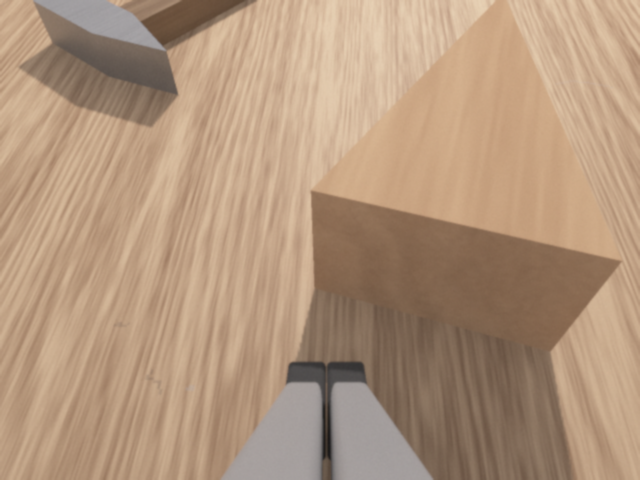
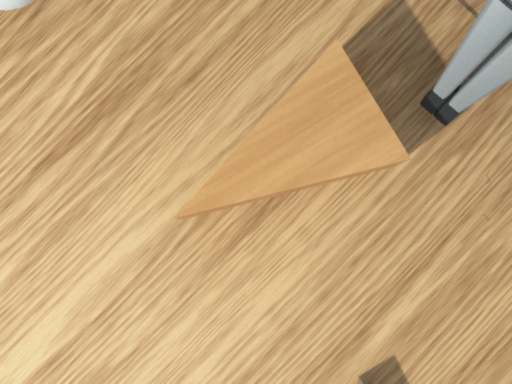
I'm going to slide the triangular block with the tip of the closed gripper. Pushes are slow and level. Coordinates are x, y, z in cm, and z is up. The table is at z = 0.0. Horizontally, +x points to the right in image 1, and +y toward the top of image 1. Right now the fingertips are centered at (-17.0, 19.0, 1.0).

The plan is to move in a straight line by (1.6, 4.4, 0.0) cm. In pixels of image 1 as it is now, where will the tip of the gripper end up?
(379, 245)

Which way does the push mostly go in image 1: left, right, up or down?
up

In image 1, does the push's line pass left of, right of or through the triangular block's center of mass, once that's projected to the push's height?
Left of it

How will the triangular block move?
It slides, and turns clockwise by about 5° (seen from above).
